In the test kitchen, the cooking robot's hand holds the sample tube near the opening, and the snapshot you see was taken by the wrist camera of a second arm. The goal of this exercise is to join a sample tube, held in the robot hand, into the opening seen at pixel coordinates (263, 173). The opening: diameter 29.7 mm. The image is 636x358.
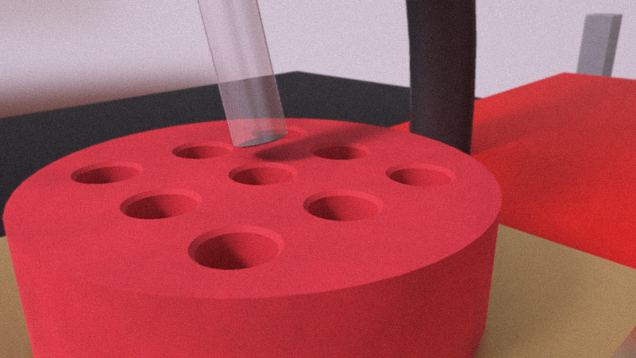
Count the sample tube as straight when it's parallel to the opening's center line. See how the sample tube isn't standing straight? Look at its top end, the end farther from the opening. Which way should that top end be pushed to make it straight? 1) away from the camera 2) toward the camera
2
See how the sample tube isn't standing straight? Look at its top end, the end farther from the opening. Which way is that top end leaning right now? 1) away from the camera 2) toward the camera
1
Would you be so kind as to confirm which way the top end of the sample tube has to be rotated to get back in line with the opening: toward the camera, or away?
Toward
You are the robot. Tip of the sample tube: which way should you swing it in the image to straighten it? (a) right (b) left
b
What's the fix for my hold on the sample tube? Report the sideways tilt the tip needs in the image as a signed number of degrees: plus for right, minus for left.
-11°
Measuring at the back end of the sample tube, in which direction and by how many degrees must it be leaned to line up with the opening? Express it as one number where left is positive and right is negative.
-11°
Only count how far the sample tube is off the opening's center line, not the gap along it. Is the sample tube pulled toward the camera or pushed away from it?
pushed
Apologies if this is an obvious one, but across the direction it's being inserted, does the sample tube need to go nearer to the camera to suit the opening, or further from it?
nearer
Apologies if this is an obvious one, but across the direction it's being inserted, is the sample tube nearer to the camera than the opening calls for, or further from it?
further
